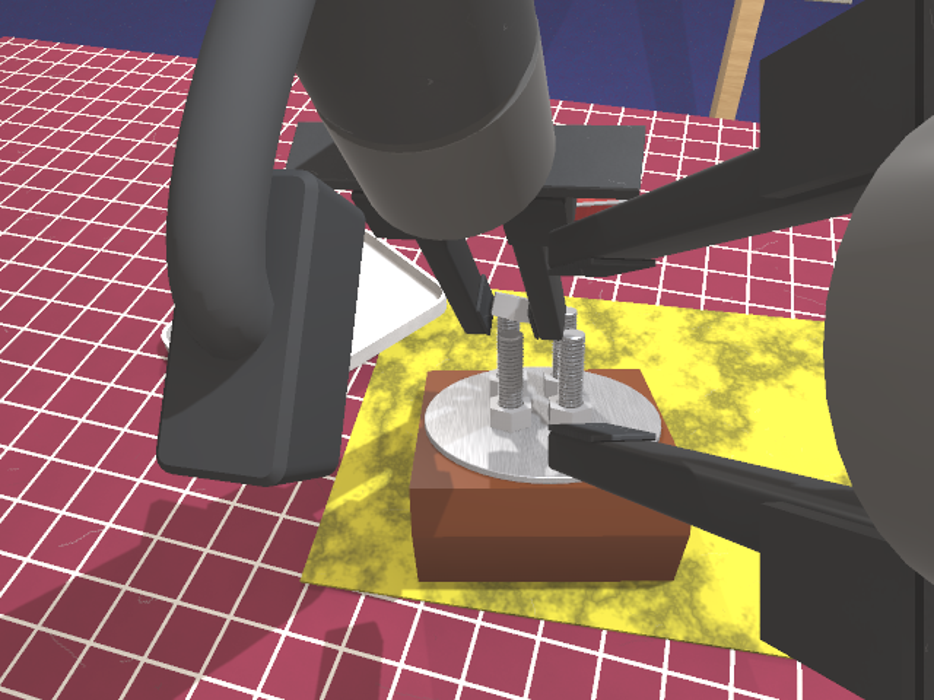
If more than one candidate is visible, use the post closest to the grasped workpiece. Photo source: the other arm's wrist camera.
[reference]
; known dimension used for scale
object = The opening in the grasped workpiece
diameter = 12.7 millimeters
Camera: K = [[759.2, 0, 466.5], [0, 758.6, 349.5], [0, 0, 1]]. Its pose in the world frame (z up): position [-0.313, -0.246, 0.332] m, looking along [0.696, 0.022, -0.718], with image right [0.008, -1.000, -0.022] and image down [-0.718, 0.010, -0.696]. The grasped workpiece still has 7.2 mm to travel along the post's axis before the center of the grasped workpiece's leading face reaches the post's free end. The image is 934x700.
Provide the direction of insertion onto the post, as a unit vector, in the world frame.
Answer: [-0.39, 0.00, -0.92]
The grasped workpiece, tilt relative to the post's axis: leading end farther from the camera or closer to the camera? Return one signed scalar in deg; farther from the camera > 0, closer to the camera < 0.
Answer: -16.4
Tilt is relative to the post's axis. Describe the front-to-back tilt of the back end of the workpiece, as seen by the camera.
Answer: Leaning away from the camera
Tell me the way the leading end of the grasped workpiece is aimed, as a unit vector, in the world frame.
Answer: [-0.61, 0.22, -0.76]
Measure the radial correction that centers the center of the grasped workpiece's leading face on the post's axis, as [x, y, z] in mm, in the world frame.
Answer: [-0.8, 0.2, 0.4]
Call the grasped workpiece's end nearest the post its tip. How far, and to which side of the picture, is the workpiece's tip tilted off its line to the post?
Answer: 12.2° to the left
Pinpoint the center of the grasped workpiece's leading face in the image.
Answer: [511, 318]
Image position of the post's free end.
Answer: [510, 334]
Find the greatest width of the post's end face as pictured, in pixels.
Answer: 25 px
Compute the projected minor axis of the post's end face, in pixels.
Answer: 9 px
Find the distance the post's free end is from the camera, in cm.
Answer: 34.7 cm
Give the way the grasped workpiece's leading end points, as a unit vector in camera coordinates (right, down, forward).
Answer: [-0.21, 0.97, 0.12]
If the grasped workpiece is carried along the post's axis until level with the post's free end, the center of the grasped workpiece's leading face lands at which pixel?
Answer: [511, 333]
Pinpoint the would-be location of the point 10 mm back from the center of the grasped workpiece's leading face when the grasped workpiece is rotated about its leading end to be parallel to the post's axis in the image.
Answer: [511, 297]
